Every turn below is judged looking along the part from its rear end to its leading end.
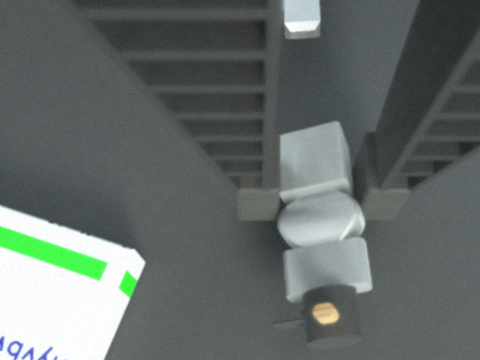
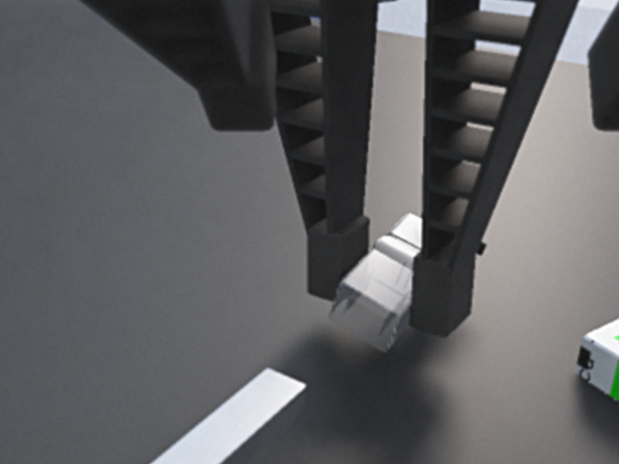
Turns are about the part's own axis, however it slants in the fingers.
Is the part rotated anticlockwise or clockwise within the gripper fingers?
Anticlockwise
